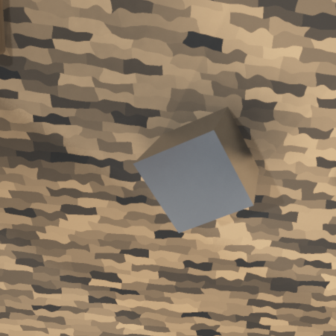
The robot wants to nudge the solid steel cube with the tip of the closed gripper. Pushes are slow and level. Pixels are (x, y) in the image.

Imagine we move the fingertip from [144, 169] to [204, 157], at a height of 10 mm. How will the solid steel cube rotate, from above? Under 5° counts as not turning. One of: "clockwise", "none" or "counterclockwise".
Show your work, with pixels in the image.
In the image, it goes mostly right.
The center of mass is at [204, 167]. Projected to the push's height, it's at [209, 156].
The push's line passes through the center of mass.
Pushing right, through the center of mass, slides it with almost no turn.
Answer: none
